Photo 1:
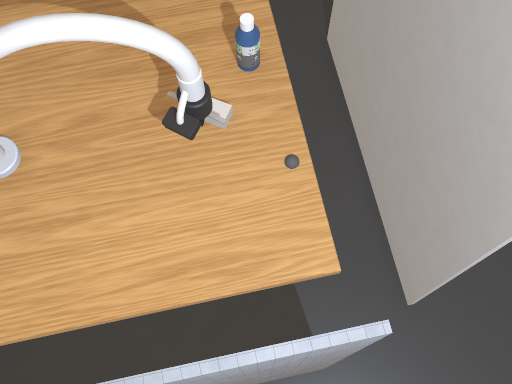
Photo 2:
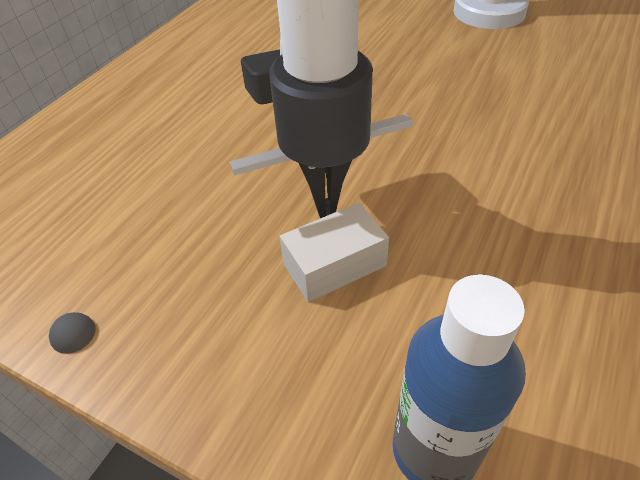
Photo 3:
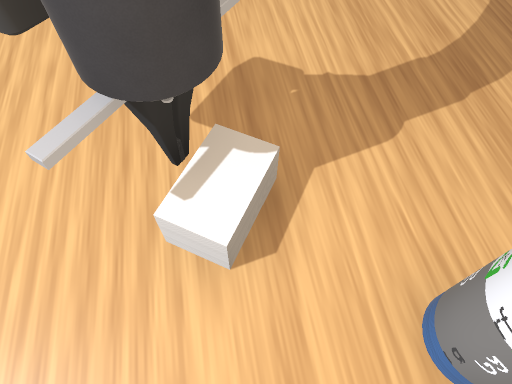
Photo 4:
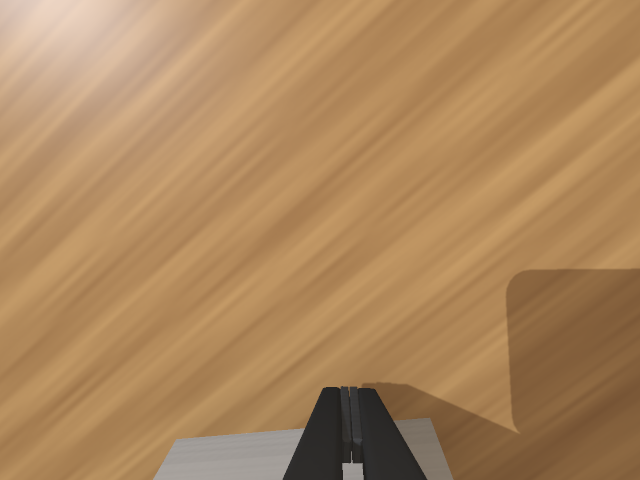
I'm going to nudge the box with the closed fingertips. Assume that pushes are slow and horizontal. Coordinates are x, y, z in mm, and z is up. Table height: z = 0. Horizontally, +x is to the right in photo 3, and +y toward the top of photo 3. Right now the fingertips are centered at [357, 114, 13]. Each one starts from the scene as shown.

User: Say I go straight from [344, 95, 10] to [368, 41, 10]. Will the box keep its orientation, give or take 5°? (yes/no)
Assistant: no

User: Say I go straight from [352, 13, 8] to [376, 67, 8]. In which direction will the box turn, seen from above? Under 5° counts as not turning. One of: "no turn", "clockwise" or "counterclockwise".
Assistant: no turn

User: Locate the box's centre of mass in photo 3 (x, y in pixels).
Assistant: [222, 194]

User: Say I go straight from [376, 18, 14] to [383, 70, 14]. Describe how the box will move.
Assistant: It slides along with almost no turn.

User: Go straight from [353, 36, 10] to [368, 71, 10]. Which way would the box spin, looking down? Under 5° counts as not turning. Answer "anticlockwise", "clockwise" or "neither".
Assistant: clockwise

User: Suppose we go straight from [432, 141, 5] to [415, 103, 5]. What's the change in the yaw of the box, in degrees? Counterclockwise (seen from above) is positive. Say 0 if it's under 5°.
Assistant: -12

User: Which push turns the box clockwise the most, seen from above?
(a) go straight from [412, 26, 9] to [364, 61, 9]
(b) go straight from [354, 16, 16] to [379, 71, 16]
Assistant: (a)

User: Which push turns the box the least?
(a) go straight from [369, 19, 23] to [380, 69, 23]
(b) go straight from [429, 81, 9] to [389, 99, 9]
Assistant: (a)

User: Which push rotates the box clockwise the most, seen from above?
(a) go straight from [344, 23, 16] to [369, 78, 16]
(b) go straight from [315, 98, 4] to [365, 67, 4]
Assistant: (a)
